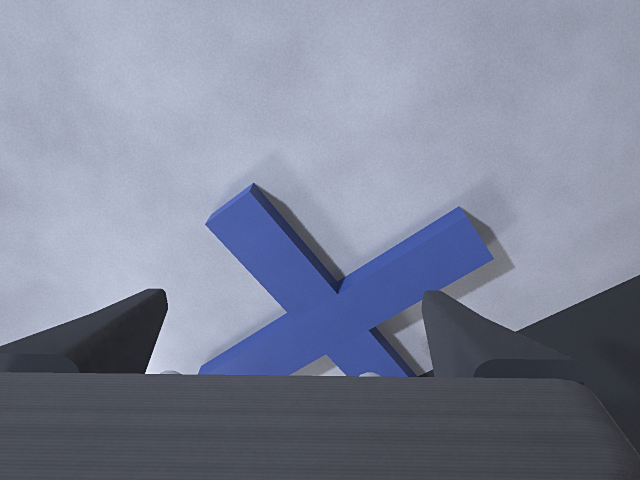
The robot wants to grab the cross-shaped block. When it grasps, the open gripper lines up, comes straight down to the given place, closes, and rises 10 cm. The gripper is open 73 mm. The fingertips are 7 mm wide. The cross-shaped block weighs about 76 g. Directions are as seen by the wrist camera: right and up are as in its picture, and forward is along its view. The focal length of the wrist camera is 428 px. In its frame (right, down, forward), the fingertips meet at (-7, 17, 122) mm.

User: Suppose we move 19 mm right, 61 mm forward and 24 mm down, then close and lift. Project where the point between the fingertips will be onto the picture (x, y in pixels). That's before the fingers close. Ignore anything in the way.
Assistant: (347, 334)

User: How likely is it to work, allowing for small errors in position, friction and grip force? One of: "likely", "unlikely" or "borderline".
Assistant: unlikely

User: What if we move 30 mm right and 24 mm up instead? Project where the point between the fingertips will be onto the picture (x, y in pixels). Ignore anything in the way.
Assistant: (400, 216)

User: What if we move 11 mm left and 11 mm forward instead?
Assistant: (261, 294)
